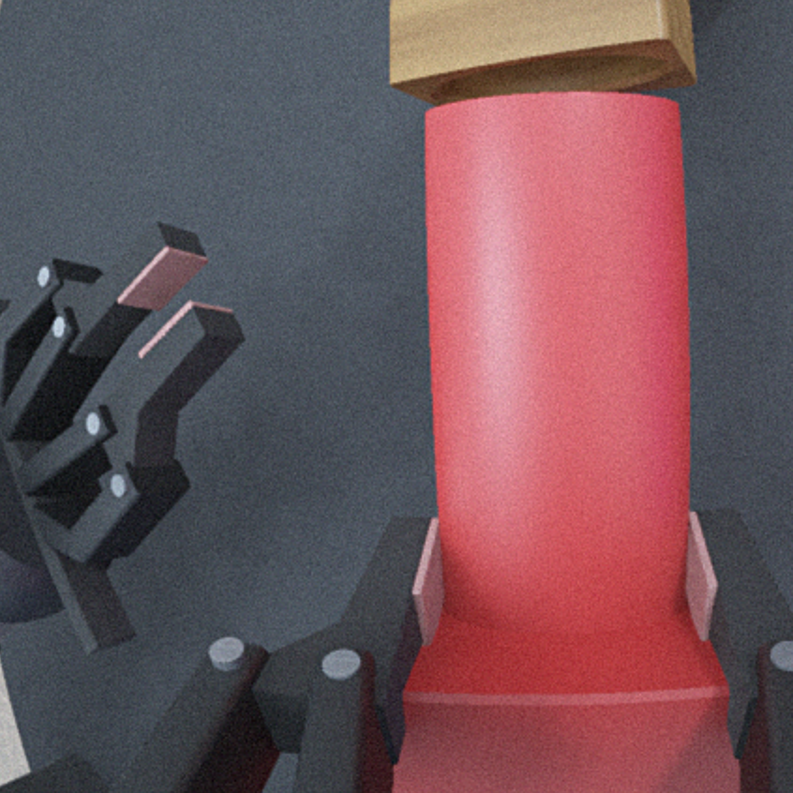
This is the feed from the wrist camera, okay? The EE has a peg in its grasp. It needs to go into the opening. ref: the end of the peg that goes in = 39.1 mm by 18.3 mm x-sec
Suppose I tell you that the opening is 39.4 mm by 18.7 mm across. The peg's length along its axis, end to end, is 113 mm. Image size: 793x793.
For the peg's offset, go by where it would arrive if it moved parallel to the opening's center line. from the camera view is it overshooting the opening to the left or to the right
to the right

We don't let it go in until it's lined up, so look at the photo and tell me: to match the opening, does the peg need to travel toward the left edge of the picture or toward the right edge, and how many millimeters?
Toward the left edge, 0.7 mm

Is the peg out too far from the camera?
No
